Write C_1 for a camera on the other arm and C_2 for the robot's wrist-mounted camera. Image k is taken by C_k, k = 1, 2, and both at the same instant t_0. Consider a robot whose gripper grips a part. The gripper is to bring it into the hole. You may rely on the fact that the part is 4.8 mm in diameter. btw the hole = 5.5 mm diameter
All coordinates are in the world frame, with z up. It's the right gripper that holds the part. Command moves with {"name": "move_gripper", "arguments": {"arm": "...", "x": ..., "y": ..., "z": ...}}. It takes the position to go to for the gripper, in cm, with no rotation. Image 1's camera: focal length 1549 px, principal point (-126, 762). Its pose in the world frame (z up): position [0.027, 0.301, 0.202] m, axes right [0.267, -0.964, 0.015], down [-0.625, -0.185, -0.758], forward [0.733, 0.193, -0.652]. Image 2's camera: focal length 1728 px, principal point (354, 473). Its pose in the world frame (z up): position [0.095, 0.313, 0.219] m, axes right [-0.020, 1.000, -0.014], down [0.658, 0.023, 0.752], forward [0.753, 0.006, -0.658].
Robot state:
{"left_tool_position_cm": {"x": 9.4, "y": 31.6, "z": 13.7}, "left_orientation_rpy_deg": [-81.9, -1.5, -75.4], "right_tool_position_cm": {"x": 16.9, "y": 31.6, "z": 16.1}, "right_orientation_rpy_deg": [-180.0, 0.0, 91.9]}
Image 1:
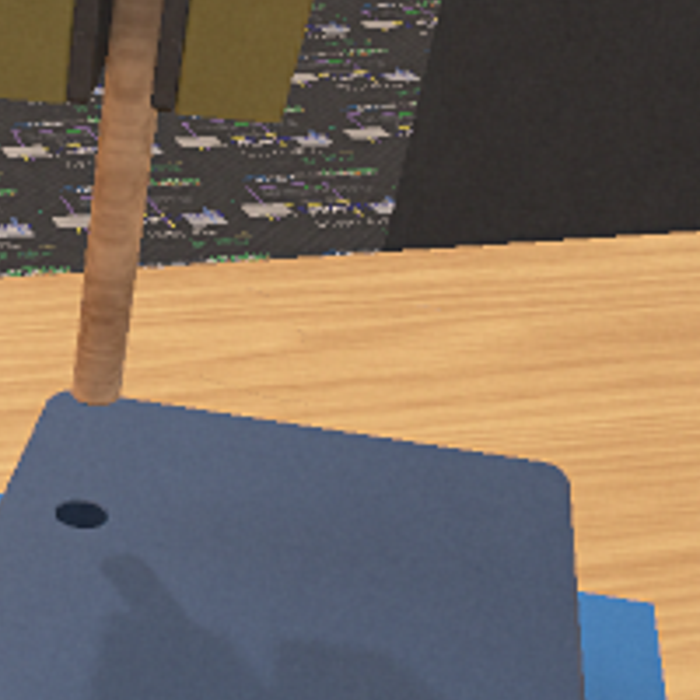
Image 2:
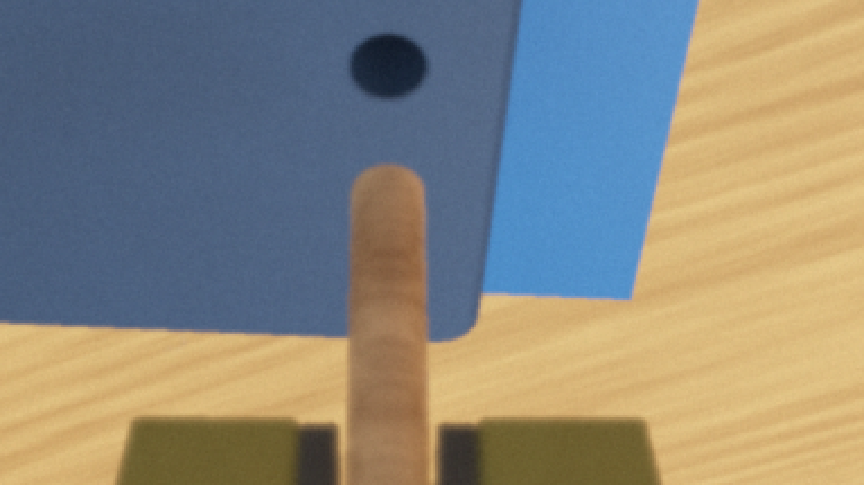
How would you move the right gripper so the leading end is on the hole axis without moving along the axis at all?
{"name": "move_gripper", "arguments": {"arm": "right", "x": 16.9, "y": 31.6, "z": 16.1}}

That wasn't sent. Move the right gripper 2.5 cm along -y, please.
{"name": "move_gripper", "arguments": {"arm": "right", "x": 16.9, "y": 29.1, "z": 16.1}}
